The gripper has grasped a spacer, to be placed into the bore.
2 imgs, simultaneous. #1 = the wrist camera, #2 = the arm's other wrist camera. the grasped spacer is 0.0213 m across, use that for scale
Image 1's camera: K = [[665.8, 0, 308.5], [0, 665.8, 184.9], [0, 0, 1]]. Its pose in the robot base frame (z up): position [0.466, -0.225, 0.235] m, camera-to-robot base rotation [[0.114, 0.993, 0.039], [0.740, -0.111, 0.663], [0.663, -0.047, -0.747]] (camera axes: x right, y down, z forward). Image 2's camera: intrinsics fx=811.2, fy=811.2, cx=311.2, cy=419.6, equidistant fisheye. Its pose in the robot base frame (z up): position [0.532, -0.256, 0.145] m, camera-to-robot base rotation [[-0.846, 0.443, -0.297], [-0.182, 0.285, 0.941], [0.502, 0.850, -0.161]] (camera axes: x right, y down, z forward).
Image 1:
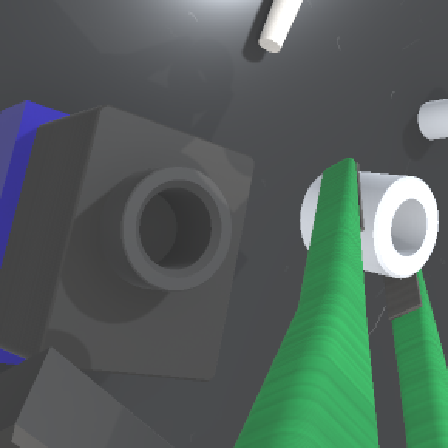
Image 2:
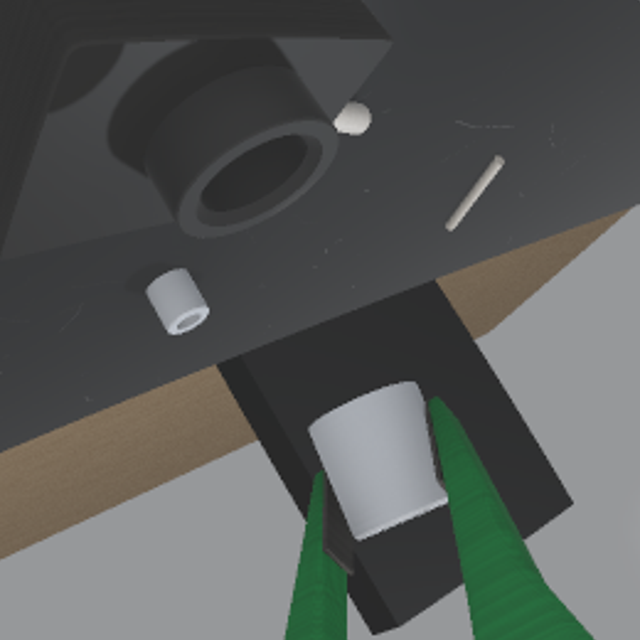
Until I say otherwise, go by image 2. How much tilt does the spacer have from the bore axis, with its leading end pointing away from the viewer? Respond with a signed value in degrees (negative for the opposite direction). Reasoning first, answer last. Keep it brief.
If it were straight, the spacer would be seen about 82° from end-on
It's seen about 80° from end-on
Its rear end leans 82 - 80 = 2° toward the viewer, so its leading end points away from the viewer
=> 2
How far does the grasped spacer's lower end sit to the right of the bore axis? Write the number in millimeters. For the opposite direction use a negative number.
-5.6
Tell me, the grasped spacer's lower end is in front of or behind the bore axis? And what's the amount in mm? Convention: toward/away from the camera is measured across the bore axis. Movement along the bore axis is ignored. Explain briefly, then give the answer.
Image 2: leading end at [362, 407], bore at [260, 182]
Image 1: leading end at [334, 215], bore at [180, 228]
Let g be the gap along the axis, d the offset away from image 2's camera, and s the offset to the right in image 2
s ≈ -5.6 mm
In image 2 it looks 43.8 mm out along the axis: 0.9 g + 0.43 d + 0.01 s = 43.8
In image 1 it looks -3.0 mm across the axis (down is positive): -0.52 d - 0.86 s = -3.0
Solving: g = 41.5 mm, d = 15.0 mm
=> 15.0 mm behind
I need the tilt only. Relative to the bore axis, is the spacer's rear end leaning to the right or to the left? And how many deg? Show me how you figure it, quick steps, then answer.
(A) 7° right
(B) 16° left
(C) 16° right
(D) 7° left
Leading end at [362, 407]
20 mm back along its center line: [406, 508]
If it were straight, that would be at [419, 502]
The difference has a component of 14.2 px to the left
At about 5.59 px/mm, that's 14.2 / 5.59 = 2.5 mm
Its rear end leans asin(2.5 / 20) = 7° that way, so its leading end points to the right
=> D
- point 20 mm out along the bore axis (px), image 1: [224, 228]
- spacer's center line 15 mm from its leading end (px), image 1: [384, 223]
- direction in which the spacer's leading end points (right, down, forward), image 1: [-0.69, -0.08, 0.72]
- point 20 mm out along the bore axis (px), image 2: [317, 272]
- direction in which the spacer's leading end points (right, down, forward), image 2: [-0.39, -0.91, 0.18]
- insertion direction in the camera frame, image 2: [-0.50, -0.85, 0.16]
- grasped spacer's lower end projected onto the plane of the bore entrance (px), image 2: [251, 225]
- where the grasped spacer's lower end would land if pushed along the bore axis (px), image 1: [230, 217]
